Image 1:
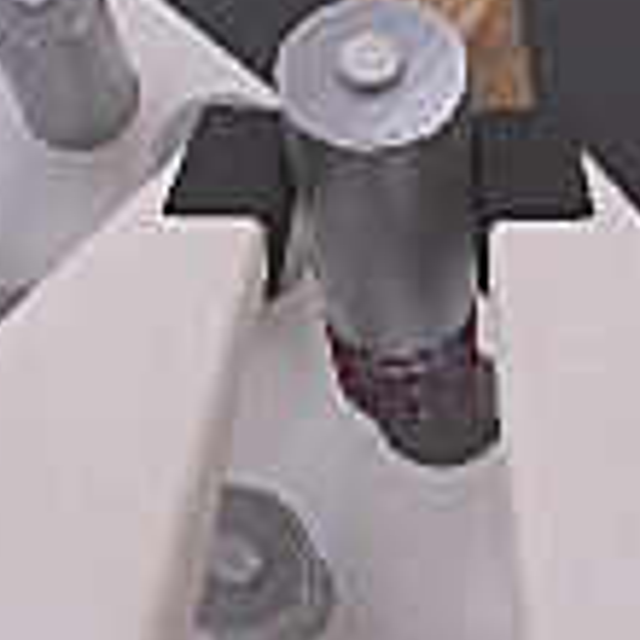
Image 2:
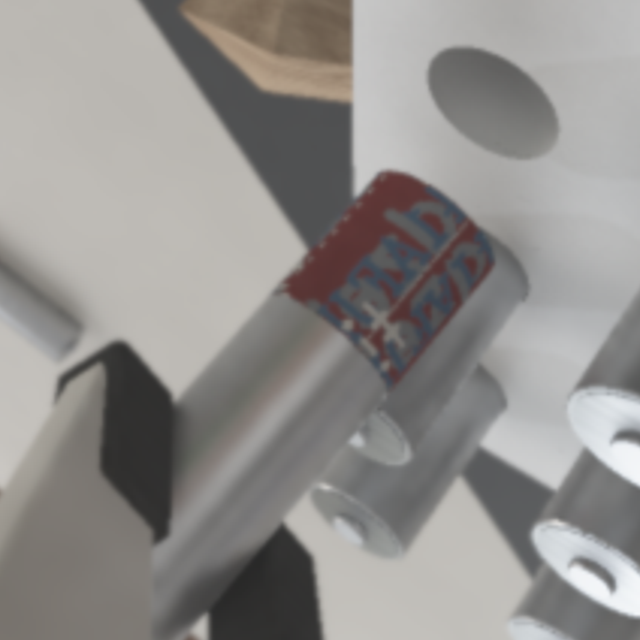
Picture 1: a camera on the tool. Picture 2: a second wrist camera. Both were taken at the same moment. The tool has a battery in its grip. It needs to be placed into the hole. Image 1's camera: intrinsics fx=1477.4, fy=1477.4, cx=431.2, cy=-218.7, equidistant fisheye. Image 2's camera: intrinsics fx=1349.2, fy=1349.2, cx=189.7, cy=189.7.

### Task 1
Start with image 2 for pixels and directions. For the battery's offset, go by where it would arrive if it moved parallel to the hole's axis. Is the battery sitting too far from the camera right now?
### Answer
Yes
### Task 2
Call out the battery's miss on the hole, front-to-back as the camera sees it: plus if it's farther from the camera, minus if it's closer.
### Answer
+2.5 mm
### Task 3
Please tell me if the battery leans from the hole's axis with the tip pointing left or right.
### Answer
Right
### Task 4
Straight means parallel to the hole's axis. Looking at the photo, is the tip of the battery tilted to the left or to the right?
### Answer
To the right.
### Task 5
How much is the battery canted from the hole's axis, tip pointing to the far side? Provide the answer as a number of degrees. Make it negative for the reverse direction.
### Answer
-9
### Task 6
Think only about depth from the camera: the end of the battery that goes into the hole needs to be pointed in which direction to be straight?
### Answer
Away from the camera
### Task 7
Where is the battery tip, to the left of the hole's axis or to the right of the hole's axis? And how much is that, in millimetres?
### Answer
2.5 mm right
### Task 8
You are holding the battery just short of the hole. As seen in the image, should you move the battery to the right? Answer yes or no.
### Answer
No
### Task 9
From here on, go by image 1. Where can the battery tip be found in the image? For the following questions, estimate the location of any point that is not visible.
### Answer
x=407, y=363
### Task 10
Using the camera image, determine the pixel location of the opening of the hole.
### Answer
x=441, y=403
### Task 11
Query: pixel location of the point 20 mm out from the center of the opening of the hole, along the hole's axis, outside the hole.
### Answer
x=442, y=350
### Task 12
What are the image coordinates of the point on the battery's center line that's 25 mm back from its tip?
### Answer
x=391, y=239
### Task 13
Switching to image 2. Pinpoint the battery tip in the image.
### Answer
x=435, y=220
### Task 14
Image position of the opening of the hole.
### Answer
x=491, y=104
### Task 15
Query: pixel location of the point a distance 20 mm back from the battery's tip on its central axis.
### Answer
x=302, y=373
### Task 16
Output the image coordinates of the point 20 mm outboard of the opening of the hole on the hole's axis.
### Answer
x=381, y=245
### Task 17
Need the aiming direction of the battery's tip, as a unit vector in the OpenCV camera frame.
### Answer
[0.66, -0.70, 0.27]
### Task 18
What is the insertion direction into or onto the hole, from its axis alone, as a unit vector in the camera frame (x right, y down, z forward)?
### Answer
[0.60, -0.68, 0.42]
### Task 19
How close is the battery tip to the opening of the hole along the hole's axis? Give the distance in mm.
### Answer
12.9 mm
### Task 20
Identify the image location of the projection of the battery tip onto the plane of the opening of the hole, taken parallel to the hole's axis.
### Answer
x=503, y=131
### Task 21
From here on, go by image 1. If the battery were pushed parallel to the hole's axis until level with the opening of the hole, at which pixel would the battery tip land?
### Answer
x=409, y=396
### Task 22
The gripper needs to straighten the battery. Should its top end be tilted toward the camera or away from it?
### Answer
toward
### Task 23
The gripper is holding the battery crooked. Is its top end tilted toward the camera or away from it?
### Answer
away
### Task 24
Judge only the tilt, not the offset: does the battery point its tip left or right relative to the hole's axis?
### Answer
Right
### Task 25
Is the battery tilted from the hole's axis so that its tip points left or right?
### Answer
Right
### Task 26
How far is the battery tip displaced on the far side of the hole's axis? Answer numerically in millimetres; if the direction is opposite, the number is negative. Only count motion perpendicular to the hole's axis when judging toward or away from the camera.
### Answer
0.9
